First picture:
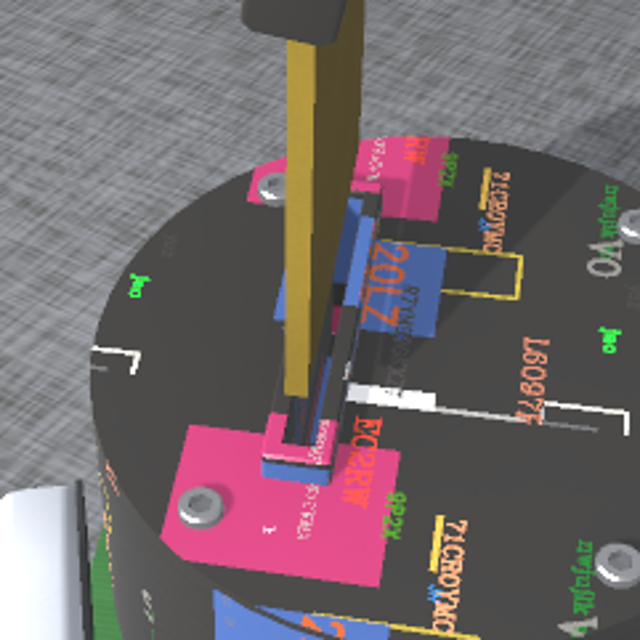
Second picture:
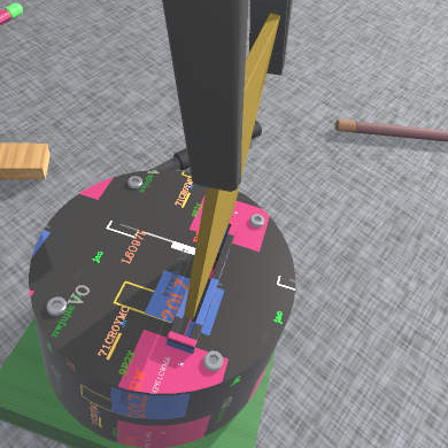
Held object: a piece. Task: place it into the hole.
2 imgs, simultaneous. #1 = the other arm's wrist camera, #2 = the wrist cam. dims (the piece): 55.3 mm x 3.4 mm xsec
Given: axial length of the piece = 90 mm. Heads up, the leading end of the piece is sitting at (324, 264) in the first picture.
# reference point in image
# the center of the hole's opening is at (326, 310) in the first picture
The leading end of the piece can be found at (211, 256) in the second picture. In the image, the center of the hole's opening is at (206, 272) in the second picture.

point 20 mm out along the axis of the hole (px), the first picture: (328, 218)
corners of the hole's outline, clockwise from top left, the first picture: (336, 189), (364, 192), (314, 446), (283, 442)
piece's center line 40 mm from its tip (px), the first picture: (329, 61)
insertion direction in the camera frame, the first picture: [0.06, 0.66, 0.75]
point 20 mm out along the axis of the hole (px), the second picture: (213, 241)
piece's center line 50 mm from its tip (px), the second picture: (231, 162)
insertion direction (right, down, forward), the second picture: [-0.16, 0.74, 0.65]
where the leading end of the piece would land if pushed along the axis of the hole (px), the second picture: (208, 272)
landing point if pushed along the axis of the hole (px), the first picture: (322, 311)

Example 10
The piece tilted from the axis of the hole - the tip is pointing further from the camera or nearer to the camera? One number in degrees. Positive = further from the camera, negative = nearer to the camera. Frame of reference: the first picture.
0

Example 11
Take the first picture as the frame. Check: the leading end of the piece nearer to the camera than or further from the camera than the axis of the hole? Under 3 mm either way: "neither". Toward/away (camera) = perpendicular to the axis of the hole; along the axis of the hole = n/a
neither
